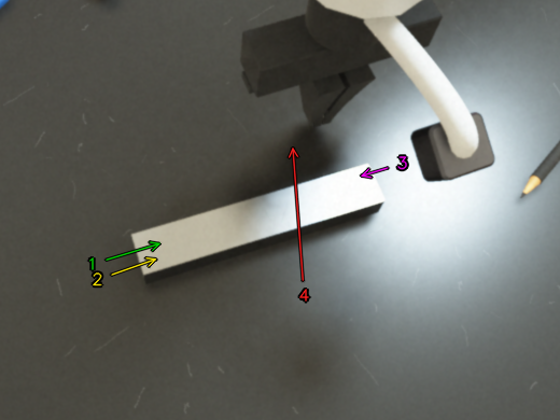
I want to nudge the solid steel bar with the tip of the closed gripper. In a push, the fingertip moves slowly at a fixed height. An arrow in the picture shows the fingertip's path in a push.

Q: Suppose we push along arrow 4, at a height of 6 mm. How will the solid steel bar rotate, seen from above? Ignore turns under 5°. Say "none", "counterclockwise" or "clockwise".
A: counterclockwise
